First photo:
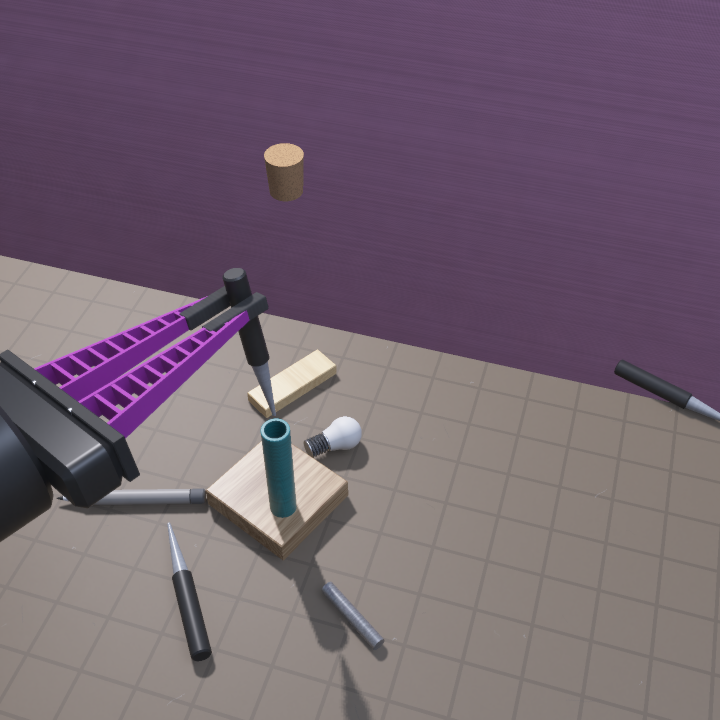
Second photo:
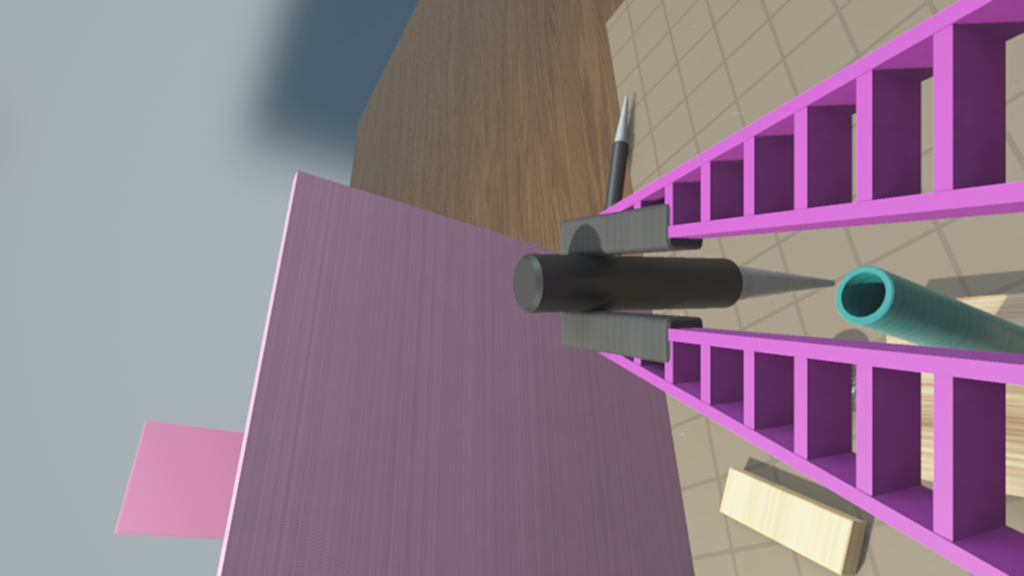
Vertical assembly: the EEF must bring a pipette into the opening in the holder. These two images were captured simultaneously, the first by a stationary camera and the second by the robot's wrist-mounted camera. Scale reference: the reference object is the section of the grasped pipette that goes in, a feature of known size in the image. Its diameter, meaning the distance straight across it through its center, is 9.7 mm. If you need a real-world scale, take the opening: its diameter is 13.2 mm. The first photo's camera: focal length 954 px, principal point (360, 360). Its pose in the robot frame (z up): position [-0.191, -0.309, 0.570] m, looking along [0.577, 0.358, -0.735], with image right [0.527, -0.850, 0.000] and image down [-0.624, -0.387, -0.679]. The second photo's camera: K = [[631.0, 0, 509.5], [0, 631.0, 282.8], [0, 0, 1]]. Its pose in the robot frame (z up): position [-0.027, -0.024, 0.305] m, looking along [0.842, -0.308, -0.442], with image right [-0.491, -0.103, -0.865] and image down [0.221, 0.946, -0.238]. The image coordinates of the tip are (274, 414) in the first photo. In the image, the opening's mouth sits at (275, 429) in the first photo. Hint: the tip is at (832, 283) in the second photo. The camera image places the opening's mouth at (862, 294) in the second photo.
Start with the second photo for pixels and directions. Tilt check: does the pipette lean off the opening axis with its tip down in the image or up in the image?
Up
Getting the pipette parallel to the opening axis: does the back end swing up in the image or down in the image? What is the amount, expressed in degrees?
Up, 13°
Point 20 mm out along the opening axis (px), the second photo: (816, 277)
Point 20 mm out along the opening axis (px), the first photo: (272, 407)
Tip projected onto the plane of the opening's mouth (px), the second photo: (861, 294)
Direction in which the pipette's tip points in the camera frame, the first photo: [0.16, 0.79, 0.60]
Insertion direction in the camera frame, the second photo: [0.86, 0.24, 0.44]
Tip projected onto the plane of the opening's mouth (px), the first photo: (275, 429)
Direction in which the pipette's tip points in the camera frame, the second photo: [0.89, 0.00, 0.45]
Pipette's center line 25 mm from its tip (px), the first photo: (264, 380)
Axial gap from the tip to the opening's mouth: 13.1 mm
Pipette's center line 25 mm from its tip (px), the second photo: (767, 283)
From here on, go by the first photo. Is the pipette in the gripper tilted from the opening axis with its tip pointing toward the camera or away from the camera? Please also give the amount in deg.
Toward, 11°
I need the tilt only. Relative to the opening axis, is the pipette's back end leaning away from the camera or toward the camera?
Away
